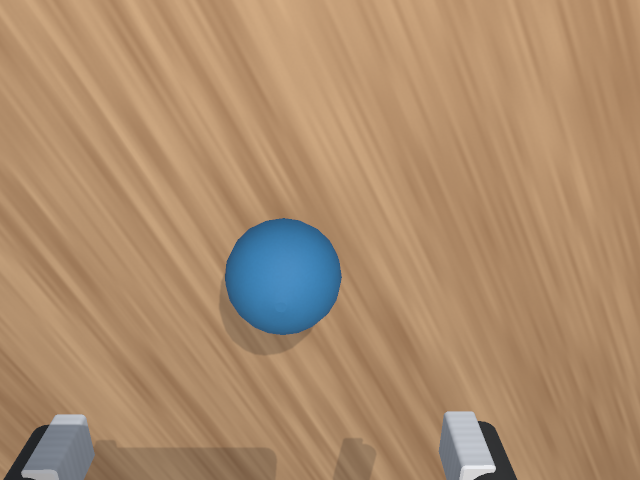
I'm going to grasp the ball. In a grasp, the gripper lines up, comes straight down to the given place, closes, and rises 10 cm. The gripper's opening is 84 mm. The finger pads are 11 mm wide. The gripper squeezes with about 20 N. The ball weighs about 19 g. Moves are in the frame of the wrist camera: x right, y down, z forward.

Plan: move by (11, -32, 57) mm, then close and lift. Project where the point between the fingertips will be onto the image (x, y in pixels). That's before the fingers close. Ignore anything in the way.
(314, 282)

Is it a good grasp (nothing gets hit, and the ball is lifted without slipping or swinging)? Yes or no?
Yes

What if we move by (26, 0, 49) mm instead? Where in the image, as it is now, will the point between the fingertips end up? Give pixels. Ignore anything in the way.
(361, 380)

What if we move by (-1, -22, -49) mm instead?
(229, 408)

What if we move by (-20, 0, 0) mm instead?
(182, 433)

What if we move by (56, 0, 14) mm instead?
(481, 414)

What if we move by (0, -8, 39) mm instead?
(279, 364)

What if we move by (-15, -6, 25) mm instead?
(223, 382)

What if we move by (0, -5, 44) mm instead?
(280, 368)
